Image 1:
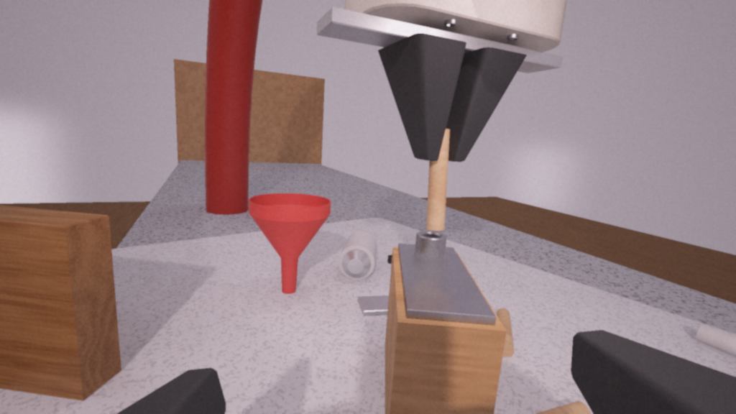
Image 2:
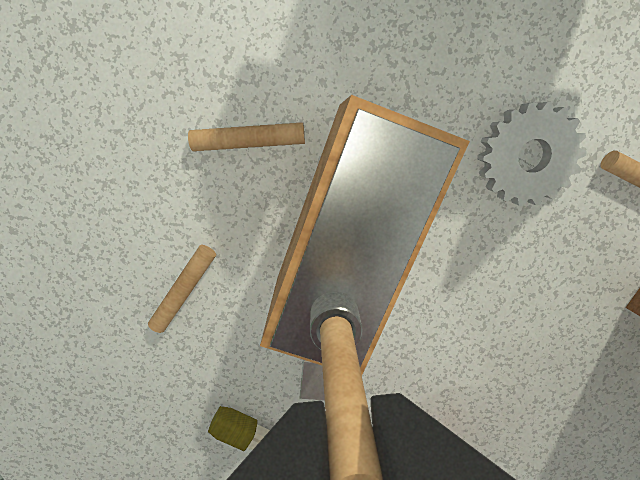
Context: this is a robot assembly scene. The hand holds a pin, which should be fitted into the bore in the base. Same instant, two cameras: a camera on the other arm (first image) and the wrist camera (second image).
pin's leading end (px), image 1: (435, 228)
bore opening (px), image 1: (431, 234)
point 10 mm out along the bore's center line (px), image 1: (433, 216)
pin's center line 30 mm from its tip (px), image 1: (438, 172)
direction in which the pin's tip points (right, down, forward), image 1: [-0.02, 0.99, 0.16]
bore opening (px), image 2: (336, 331)
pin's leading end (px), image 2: (335, 330)
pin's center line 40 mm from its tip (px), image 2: (350, 439)
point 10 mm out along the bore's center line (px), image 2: (337, 349)
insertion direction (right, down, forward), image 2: [-0.01, -0.29, 0.96]
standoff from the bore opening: 4.2 mm
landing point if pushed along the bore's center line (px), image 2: (335, 323)
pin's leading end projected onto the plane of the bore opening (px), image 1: (434, 236)

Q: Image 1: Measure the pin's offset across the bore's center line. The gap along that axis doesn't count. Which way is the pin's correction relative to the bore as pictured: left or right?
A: Left

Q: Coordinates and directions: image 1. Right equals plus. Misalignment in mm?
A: 1.6 mm

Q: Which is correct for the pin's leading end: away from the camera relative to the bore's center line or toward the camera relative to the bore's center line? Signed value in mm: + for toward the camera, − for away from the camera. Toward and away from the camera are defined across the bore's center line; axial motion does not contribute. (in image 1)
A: 2.3

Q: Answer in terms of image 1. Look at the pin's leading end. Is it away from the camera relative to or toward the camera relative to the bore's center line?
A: toward

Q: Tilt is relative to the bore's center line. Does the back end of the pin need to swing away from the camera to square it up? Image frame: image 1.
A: No

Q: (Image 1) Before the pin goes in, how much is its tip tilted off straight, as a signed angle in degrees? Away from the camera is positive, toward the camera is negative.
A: -2°
